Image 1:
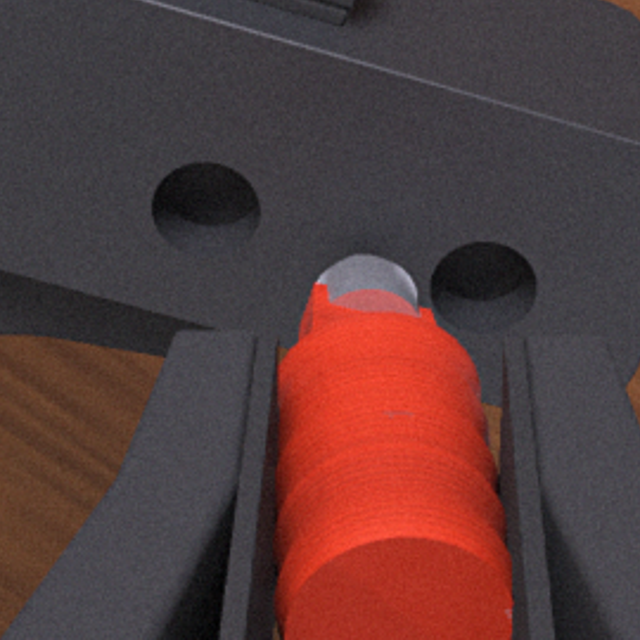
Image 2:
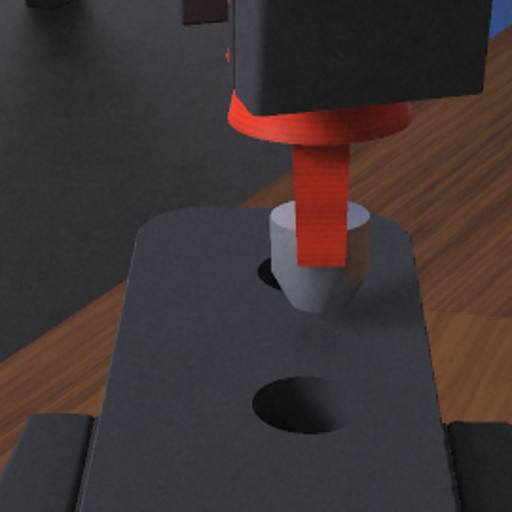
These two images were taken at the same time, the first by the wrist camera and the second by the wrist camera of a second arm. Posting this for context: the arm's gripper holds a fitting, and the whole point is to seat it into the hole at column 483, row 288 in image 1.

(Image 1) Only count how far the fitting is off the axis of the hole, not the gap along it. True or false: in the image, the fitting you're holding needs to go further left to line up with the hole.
False
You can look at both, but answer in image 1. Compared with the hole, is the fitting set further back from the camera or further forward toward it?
Further forward
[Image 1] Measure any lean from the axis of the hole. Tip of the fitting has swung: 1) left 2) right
1
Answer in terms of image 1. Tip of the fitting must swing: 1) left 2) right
2
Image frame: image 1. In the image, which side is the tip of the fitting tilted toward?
Left
